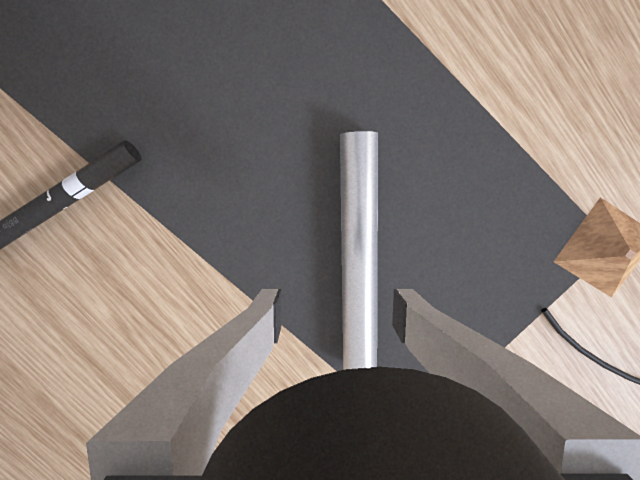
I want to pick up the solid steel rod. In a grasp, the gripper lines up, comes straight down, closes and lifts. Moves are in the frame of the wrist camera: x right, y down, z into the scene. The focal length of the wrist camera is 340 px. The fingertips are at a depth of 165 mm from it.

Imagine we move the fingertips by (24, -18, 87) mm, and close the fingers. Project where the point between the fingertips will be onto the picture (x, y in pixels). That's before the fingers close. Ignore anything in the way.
(363, 259)

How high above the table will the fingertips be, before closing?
8 mm

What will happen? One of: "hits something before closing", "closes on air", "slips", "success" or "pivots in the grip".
success

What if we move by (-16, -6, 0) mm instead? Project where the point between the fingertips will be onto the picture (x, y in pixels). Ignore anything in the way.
(304, 294)

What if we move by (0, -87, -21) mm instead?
(339, 110)

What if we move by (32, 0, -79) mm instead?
(477, 368)

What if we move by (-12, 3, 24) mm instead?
(312, 304)

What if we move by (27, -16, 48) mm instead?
(376, 266)

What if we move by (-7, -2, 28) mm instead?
(323, 294)

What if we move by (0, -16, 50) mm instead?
(333, 267)

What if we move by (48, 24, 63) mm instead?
(404, 324)
